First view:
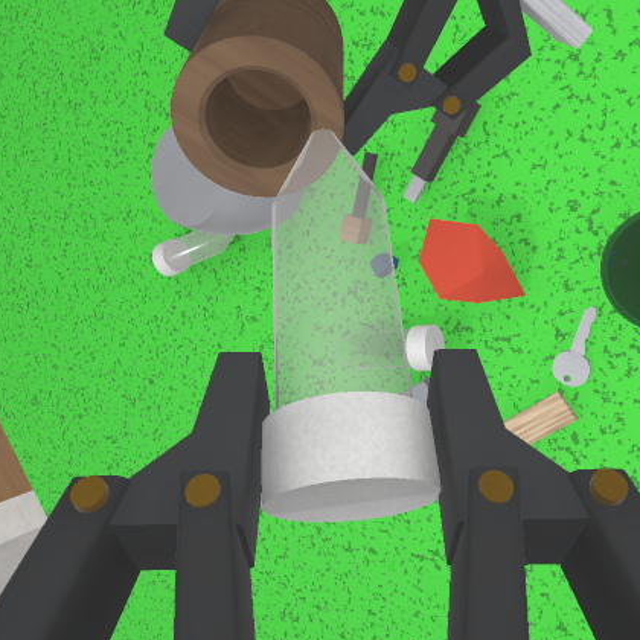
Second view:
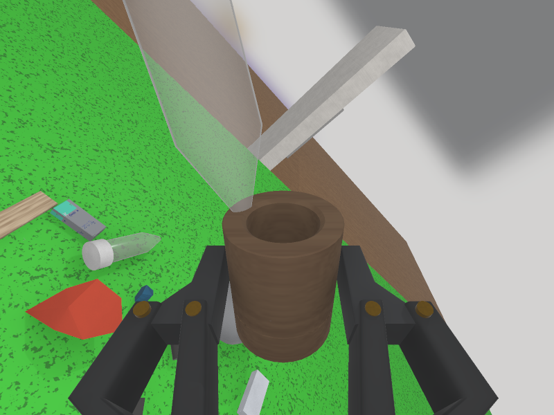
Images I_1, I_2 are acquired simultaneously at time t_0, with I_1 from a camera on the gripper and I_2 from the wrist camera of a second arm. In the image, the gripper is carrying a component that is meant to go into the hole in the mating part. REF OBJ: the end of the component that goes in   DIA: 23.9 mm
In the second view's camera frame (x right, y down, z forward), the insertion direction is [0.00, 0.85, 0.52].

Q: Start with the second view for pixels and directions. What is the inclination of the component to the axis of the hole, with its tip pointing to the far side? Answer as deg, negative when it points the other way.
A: -13

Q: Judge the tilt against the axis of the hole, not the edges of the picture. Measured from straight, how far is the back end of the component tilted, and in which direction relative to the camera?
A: 13°, away from the camera

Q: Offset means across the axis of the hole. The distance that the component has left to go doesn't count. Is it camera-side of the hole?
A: Yes.

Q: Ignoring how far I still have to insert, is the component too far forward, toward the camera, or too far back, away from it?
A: It's too far forward.

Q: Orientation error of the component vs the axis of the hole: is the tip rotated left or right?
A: right
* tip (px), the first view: [322, 138]
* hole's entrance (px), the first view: [257, 124]
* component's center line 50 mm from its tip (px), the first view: [338, 331]
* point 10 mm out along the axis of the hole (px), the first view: [253, 144]
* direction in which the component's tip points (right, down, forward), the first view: [-0.08, -0.85, 0.53]
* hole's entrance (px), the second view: [283, 217]
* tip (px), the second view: [241, 208]
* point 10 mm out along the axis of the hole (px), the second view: [283, 191]
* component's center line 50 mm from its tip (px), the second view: [183, 13]
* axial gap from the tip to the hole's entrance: 10 mm
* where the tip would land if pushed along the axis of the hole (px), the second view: [244, 235]
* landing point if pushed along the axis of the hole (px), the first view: [323, 119]

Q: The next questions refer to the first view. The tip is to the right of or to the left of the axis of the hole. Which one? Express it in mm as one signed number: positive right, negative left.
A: 15

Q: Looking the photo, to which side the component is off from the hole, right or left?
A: Right
